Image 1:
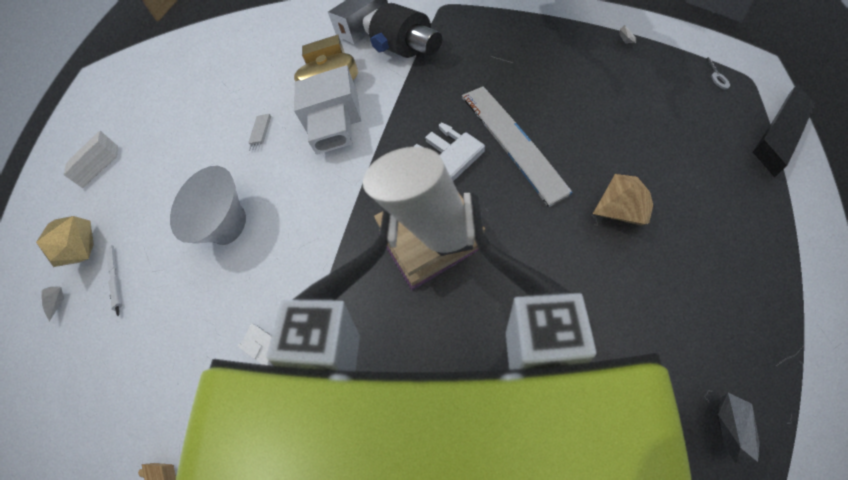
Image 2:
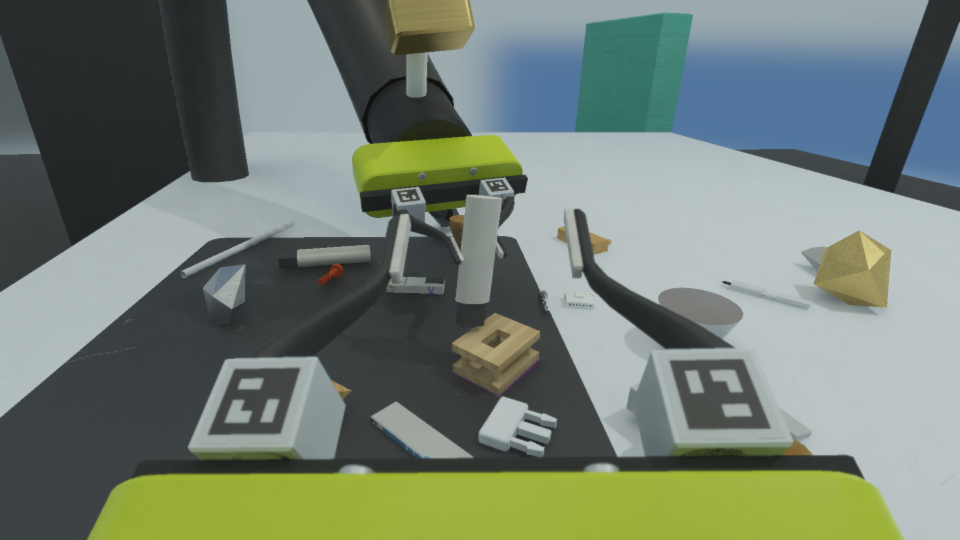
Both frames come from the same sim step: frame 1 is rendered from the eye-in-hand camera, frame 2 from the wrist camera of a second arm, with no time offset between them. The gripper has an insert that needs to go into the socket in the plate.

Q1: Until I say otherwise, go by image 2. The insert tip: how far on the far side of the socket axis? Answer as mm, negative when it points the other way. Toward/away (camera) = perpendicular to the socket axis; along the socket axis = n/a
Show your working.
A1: Image 2: leading end at (469, 324), socket at (495, 338)
Image 1: leading end at (455, 243), socket at (430, 220)
Let g be the gap along the axis, d the offset away from image 2's camera, and s the offset to the right in image 2
s ≈ -15.2 mm
In image 2 it looks 8.2 mm out along the axis: 0.82 g + 0.58 d + 0.02 s = 8.2
In image 1 it looks -10.9 mm out along the axis: 0.46 g - 0.81 d + 0.37 s = -10.9
Solving: g = 4.1 mm, d = 8.8 mm
Final answer: 8.8

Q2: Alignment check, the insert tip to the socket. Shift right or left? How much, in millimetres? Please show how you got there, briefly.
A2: Leading end at (469, 324), socket at (495, 338)
Gap along the axis ≈ 4.0 mm
Pushed straight in, it lands at (469, 330)
Its miss has a component of 25.8 px left
Scale that way ≈ 1.7 px/mm
Offset = 25.8 / 1.7 = 15.2 mm
Final answer: 15.2 mm right

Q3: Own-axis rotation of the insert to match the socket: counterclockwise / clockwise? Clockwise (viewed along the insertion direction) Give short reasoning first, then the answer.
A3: Across its leading end, its midline runs from (458, 325) to (480, 323)
Matched to the socket, that would run from (461, 326) to (477, 321)
So it's rolled about 23° clockwise
Final answer: counterclockwise

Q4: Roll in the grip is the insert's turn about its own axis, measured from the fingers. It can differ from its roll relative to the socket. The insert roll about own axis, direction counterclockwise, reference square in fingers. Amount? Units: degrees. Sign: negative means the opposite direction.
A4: 8

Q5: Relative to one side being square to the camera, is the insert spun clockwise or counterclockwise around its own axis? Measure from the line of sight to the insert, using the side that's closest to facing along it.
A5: counterclockwise

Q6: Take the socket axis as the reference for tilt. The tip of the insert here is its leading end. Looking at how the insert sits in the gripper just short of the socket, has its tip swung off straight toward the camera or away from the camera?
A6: Its tip has swung 13° toward the camera.

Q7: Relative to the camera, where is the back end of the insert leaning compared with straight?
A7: Away from the camera

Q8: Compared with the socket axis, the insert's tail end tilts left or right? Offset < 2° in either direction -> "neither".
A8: right

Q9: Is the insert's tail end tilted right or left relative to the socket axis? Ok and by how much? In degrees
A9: 8° right
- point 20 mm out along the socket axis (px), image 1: (428, 198)
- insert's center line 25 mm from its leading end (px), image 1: (443, 228)
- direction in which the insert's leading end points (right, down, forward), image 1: [0.25, 0.24, 0.94]
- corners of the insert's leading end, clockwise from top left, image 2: (455, 322), (477, 320), (483, 326), (462, 327)
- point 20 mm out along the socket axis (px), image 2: (495, 308)
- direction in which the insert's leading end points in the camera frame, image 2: [-0.11, 0.96, 0.24]
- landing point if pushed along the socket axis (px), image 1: (455, 247)

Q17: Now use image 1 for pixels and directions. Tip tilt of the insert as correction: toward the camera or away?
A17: As correction, the tip should be tilted 10° toward the camera.

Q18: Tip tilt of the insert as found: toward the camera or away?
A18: As found, the tip is tilted 10° away from the camera.

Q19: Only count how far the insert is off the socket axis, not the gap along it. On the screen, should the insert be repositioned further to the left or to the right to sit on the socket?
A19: It should be repositioned further to the left.
